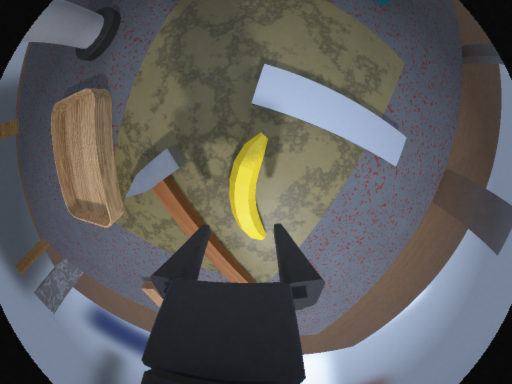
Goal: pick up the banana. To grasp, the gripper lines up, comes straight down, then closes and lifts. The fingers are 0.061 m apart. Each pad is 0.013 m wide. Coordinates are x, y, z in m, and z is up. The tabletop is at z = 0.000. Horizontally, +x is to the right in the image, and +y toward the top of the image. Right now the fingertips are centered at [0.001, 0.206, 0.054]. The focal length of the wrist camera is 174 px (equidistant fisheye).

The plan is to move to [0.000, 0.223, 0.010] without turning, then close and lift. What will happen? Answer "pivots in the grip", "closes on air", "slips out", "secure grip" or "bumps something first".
secure grip

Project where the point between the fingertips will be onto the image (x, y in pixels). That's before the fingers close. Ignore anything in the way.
[242, 194]

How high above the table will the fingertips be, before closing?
0.010 m

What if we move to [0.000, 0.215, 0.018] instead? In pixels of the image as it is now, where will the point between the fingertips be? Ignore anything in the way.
[242, 204]
